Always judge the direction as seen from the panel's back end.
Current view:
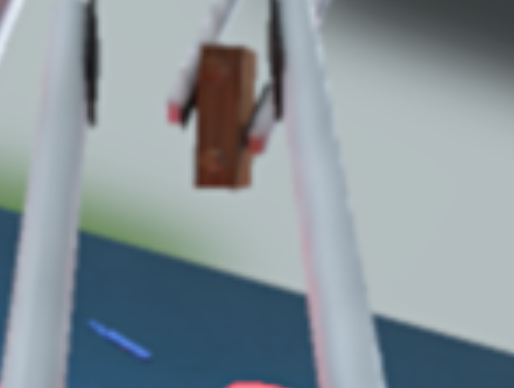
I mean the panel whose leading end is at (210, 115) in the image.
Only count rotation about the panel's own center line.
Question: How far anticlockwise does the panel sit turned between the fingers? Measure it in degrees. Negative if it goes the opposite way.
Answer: -18
